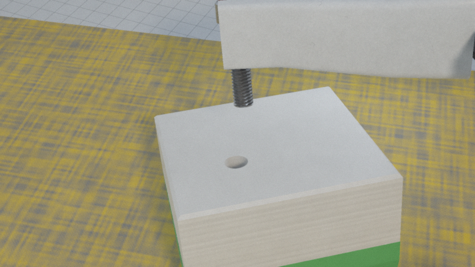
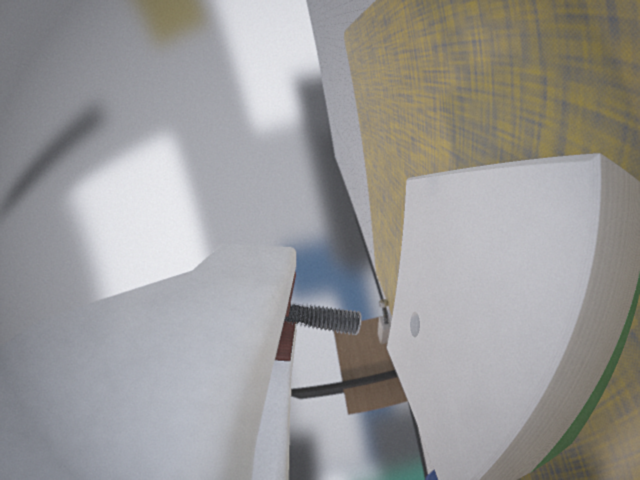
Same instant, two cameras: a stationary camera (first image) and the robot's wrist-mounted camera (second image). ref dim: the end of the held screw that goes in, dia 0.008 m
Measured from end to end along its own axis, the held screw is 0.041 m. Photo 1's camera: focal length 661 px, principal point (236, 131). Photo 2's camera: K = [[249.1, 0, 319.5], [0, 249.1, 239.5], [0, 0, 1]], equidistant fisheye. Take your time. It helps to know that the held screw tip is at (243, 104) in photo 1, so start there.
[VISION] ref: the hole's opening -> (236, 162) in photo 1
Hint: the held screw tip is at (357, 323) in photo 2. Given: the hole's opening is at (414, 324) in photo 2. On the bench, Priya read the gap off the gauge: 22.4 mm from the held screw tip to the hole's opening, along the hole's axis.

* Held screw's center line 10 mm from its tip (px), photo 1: (241, 79)
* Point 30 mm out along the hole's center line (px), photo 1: (229, 94)
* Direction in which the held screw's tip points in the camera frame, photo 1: [0.08, 0.94, 0.34]
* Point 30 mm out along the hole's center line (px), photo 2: (332, 325)
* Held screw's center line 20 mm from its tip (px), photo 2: (295, 313)
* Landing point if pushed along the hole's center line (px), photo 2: (422, 321)
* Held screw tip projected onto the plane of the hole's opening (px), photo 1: (247, 154)

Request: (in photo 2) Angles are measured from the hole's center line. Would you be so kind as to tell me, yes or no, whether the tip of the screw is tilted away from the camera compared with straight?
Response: Yes

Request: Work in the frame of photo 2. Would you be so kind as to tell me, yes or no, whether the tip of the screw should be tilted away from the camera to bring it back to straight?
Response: No

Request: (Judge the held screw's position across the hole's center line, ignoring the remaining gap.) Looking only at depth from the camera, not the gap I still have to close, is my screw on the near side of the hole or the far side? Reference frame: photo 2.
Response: It's on the near side.

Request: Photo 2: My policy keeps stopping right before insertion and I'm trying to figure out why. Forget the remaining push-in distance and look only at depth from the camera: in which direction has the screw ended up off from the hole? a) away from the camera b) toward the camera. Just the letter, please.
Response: b

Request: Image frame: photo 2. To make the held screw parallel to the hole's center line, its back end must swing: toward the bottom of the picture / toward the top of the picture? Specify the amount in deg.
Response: Down, 6.7 deg

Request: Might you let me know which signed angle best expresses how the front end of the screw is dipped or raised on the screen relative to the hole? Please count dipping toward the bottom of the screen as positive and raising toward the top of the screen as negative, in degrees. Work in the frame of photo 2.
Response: +6.7°
